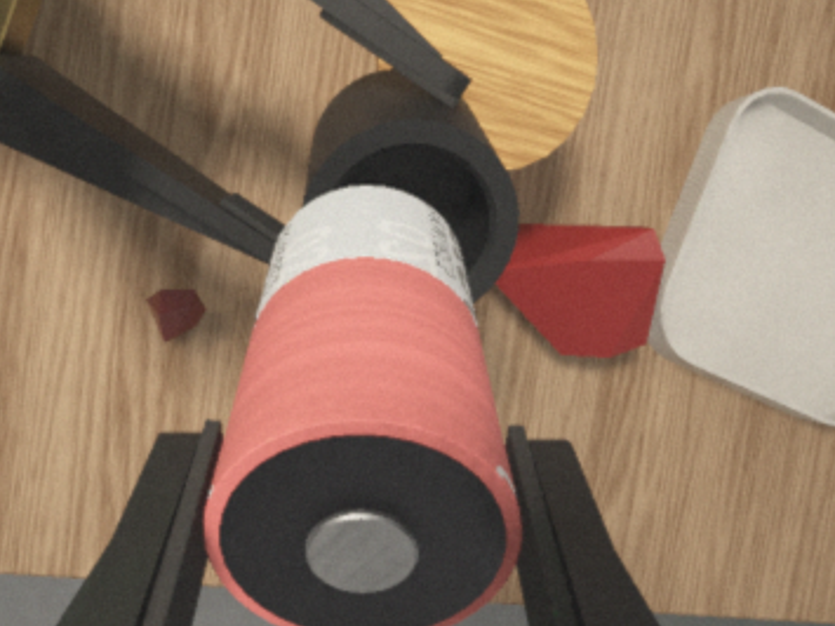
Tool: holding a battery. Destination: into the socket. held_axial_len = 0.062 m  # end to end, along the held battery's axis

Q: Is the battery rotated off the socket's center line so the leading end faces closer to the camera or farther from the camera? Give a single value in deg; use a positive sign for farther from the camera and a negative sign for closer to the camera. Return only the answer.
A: -1

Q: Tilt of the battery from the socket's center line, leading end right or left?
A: Right

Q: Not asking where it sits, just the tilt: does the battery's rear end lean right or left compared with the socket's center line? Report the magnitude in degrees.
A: 2° left

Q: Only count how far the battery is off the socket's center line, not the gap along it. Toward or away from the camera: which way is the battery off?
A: Toward the camera

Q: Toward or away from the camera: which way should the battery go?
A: Away from the camera
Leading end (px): (366, 277)
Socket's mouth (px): (409, 230)
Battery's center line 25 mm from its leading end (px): (365, 357)
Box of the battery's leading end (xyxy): [271, 185, 462, 357]
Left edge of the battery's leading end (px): (273, 288)
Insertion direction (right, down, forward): [-0.01, -0.53, 0.85]
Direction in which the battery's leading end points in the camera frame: [0.02, -0.55, 0.84]
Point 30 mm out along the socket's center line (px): (422, 296)
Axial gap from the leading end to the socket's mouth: 2.9 cm
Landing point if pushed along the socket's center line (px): (363, 216)
